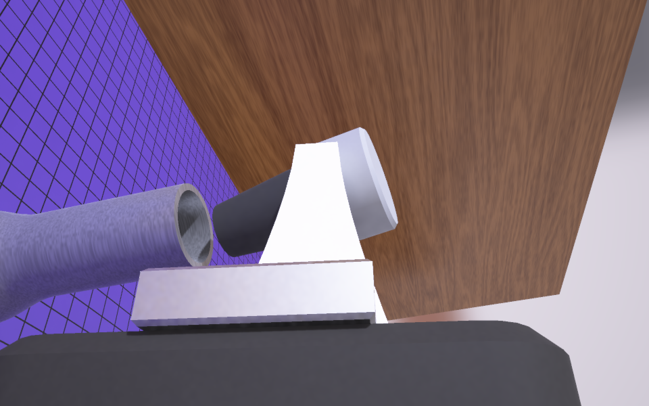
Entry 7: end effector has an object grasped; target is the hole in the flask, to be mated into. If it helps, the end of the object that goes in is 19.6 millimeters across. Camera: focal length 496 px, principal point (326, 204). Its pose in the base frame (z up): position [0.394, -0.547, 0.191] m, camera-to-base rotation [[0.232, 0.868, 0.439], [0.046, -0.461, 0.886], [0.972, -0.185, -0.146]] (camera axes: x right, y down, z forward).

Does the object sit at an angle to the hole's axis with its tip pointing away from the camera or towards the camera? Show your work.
If it were straight, the object would be seen about 70° from end-on
It's seen about 67° from end-on
Its tail end leans 70 - 67 = 3° towards the camera, so its tip points away from the camera
=> Away
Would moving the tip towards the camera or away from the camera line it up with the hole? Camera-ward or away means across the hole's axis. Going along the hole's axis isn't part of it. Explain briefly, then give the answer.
Tip at (226, 230), hole at (195, 226)
Gap along the axis ≈ 7.5 mm
Pushed straight in, it lands at (201, 235)
Its miss has a component of 4.1 px away from the camera
Scale that way ≈ 1.48 px/mm
Offset = 4.1 / 1.48 = 2.8 mm
=> Towards
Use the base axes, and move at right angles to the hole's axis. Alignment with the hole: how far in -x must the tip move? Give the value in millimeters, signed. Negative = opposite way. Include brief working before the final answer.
Move down in the image ≈ -2.8 mm, along [0.89, -0.45, 0.00]
Move away from the camera ≈ -2.8 mm, along [0.45, 0.89, 0.00]
x: -2.8 × 0.89 + -2.8 × 0.45 = -3.8 mm
=> 3.8
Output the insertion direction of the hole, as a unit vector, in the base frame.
[0.00, 0.00, -1.00]
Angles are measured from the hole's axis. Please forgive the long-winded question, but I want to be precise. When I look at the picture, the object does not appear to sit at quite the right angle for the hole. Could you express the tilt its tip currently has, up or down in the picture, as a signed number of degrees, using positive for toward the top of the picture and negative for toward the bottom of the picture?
-8°
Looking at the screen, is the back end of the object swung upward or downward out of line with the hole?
upward
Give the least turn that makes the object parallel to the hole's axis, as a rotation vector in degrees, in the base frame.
[1, 9, 0]
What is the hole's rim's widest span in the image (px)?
74
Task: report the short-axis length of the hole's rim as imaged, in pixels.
30
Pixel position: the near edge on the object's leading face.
(215, 233)
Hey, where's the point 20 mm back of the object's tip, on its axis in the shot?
(293, 207)
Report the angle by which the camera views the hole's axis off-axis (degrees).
67
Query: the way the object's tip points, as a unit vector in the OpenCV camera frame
[-0.93, 0.32, 0.20]
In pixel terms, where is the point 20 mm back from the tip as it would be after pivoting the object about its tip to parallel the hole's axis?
(297, 217)
